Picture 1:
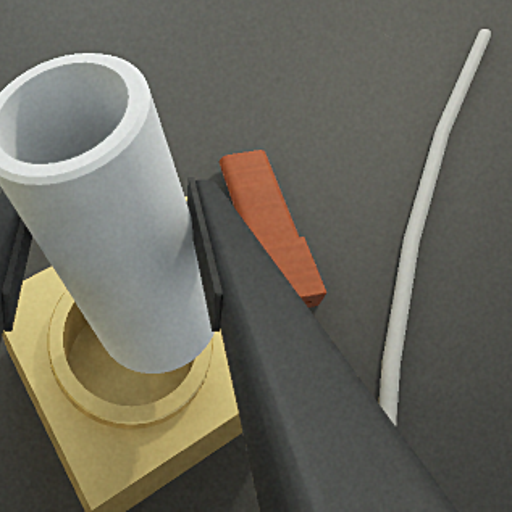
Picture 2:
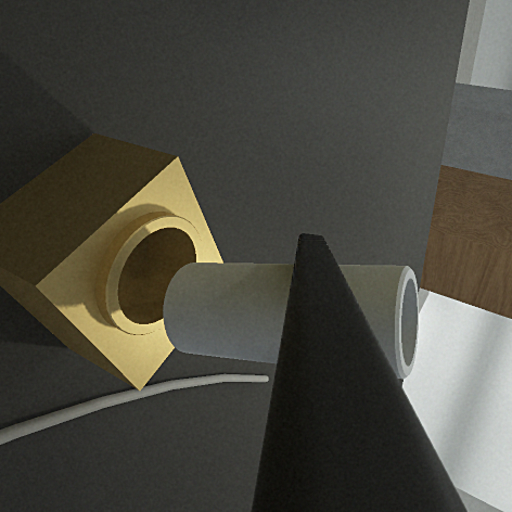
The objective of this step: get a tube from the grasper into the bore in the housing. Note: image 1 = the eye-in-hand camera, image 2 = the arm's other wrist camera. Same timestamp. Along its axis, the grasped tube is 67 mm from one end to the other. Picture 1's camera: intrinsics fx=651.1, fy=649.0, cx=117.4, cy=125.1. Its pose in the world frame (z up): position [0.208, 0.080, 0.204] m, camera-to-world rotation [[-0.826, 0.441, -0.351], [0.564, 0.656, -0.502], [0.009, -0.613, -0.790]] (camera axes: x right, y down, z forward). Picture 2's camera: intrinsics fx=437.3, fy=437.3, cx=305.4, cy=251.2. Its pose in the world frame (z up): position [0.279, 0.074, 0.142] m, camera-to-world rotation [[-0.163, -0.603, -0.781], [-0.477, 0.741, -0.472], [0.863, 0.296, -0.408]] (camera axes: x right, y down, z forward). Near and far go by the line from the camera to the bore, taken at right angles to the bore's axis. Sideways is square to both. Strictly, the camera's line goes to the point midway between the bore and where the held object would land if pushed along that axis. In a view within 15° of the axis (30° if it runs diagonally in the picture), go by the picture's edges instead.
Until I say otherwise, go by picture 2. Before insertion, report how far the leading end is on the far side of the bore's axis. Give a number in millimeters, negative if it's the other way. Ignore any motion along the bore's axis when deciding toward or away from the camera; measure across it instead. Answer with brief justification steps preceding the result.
Picture 2: leading end at (194, 307), bore at (160, 276)
Picture 1: leading end at (157, 312), bore at (130, 335)
Let g be the gap along the axis, d the offset away from picture 2's camera, and s the offset downward in picture 2
s ≈ 4.5 mm
In picture 2 it looks 13.3 mm out along the axis: 0.77 g + 0.64 d - 0.01 s = 13.3
In picture 1 it looks 5.7 mm across the axis (right is positive): 0.54 d + 0.84 s = 5.7
Solving: g = 14.4 mm, d = 3.6 mm
Answer: +3.6
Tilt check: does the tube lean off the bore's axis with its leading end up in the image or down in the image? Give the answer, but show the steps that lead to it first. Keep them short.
Leading end at (194, 307)
50 mm back along its center line: (345, 317)
If it were straight, that would be at (336, 372)
The difference has a component of 53.7 px up in the image
At about 3.78 px/mm, that's 53.7 / 3.78 = 14.2 mm
Its rear end leans asin(14.2 / 50) = 16° that way, so its leading end points down in the image
Answer: Down
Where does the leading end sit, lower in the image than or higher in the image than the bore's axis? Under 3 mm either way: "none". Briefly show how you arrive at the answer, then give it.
Leading end at (194, 307), bore at (160, 276)
Gap along the axis ≈ 14.5 mm
Pushed straight in, it lands at (160, 291)
Its miss has a component of 14.3 px down in the image
Scale that way ≈ 3.14 px/mm
Offset = 14.3 / 3.14 = 4.6 mm
Answer: Lower
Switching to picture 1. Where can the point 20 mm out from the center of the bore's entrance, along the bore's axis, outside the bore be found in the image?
(132, 303)
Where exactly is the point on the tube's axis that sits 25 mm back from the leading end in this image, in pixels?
(129, 253)
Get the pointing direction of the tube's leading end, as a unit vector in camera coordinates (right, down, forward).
[0.27, 0.67, 0.69]
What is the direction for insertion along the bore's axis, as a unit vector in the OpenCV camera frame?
[-0.01, 0.61, 0.79]
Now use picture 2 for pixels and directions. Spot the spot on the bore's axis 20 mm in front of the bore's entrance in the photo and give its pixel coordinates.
(208, 297)
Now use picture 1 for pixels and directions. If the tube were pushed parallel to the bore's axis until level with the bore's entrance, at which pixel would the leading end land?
(153, 335)
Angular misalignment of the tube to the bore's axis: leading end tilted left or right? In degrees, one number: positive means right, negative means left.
+17
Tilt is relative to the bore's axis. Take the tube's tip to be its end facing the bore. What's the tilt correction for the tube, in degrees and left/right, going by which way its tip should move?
17° left
